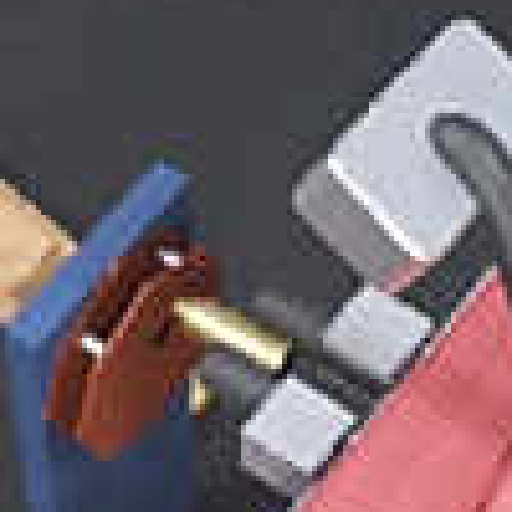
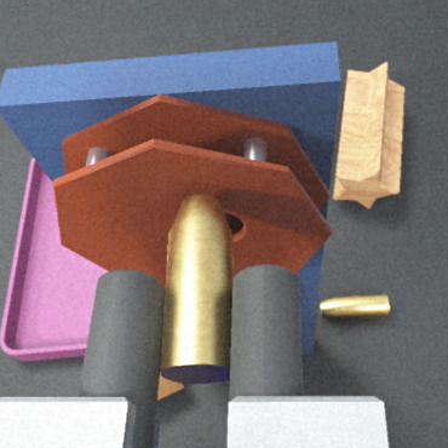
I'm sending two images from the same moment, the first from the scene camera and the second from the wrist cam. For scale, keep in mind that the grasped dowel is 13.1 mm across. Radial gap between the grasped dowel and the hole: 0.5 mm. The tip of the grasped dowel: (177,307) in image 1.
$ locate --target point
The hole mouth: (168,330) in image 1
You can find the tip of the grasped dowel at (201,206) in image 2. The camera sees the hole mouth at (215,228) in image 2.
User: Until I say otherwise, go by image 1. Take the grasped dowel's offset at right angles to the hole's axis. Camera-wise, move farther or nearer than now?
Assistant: Farther
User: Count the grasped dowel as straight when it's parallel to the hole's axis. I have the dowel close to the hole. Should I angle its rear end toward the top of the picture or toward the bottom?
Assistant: Bottom
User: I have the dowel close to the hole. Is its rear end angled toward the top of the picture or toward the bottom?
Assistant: Top
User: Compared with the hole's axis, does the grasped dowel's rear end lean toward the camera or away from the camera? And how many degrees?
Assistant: 0°
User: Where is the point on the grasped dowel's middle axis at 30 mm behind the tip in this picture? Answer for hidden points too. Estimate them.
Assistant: (266,355)
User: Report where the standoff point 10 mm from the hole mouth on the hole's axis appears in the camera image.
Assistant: (196,348)
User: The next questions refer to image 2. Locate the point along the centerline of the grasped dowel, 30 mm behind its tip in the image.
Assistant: (198,341)
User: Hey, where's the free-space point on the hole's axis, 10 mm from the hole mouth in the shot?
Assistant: (213,265)
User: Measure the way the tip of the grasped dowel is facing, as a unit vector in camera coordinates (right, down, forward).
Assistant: [-0.02, -0.89, 0.46]
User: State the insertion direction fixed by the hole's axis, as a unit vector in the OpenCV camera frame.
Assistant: [0.02, -0.90, 0.43]
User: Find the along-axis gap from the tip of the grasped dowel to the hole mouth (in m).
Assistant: 0.0036 m
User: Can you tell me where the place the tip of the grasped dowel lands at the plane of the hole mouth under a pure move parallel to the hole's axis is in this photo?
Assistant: (202,192)
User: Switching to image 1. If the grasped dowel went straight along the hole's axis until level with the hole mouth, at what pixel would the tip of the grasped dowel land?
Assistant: (167,301)
